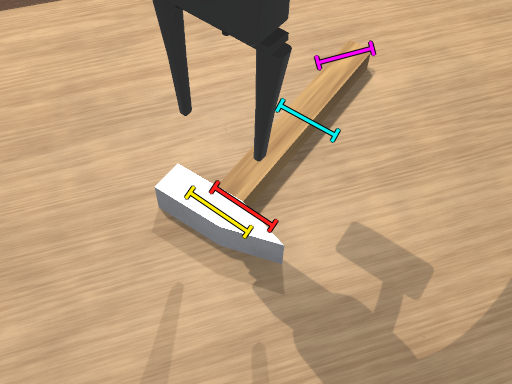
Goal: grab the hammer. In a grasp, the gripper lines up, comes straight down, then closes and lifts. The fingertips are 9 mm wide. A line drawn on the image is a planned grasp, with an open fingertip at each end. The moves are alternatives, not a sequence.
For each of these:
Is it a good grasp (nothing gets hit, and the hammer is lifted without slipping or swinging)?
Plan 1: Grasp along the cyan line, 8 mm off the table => No.
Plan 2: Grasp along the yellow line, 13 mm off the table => No.
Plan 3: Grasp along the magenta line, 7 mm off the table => No.
